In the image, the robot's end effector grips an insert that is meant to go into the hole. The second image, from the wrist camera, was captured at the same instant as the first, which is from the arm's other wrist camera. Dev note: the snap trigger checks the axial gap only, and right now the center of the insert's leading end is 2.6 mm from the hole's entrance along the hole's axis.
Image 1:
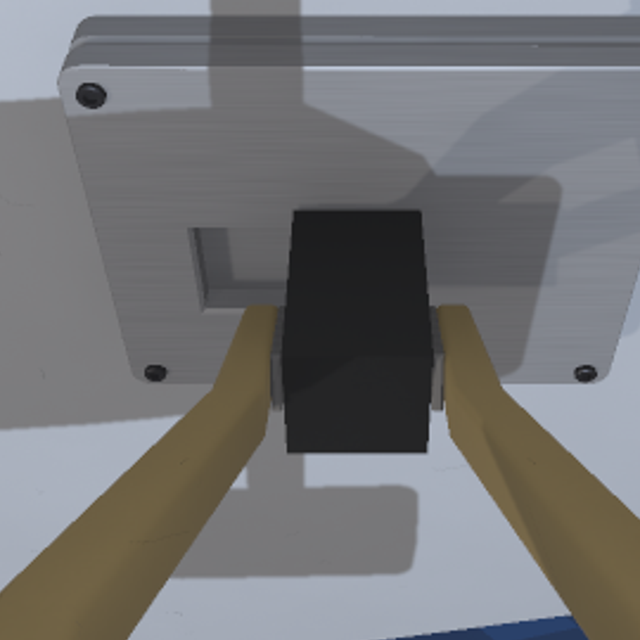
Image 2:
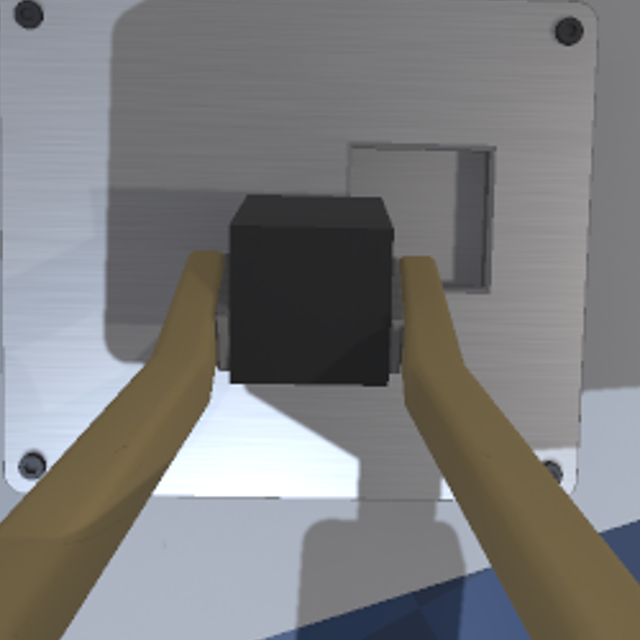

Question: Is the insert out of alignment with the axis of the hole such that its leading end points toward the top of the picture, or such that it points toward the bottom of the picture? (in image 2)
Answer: up
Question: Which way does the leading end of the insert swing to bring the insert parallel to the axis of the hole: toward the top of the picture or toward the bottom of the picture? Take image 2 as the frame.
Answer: down
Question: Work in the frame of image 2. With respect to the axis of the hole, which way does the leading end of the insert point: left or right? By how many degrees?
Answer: right, 0.2°
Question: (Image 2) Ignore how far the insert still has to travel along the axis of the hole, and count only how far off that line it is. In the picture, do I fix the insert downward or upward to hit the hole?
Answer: Fix it upward in the picture.
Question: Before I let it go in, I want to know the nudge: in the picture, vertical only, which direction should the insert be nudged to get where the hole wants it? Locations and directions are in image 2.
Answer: Up
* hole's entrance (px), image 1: (261, 272)
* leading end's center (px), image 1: (357, 256)
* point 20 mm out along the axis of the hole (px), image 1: (253, 361)
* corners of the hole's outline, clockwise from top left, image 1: (192, 230), (323, 230), (325, 311), (205, 311)
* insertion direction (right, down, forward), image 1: [0.00, -0.65, 0.76]
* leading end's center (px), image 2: (313, 262)
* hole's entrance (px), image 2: (419, 218)
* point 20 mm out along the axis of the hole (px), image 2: (430, 221)
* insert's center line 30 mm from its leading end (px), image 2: (310, 300)
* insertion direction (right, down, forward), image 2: [-0.03, -0.11, 0.99]
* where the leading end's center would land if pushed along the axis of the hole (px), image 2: (313, 261)
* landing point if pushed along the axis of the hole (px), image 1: (357, 246)
